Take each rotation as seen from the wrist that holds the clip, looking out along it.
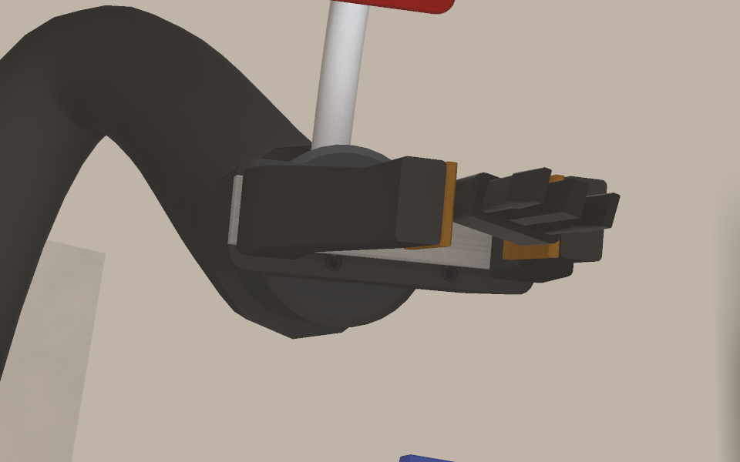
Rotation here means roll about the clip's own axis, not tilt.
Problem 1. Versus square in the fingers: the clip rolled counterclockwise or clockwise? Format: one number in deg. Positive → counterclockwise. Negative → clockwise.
13

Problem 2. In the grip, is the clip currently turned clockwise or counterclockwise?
Counterclockwise

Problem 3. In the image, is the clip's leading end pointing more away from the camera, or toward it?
Toward
